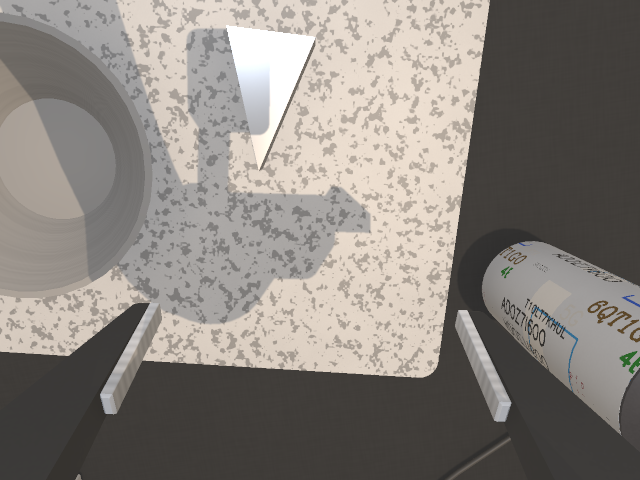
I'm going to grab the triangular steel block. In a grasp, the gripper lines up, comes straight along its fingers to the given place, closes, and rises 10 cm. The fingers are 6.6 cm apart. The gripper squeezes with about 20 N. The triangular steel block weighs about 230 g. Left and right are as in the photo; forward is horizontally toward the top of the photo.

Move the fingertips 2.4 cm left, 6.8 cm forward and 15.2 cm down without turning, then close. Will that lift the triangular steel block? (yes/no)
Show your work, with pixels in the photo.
Open fingertips: [200, 75] and [329, 80]
Their height above the table: 1.1 cm
Way in: clear.
The fingers overlap it by 1.0 cm from their tips.
Width at the pads: 3.0 cm
Once gripped, the pads press on it about 20° from head-on.
Weight: about 230 g
Center of mass: [268, 82]
The pads can hold that.
Answer: yes

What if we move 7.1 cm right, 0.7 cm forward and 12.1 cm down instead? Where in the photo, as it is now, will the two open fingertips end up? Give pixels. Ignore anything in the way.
[391, 201] and [528, 205]

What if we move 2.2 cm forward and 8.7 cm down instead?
[228, 177] and [393, 182]

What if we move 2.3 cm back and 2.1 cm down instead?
[192, 359] and [428, 364]

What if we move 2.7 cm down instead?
[192, 274] and [427, 280]
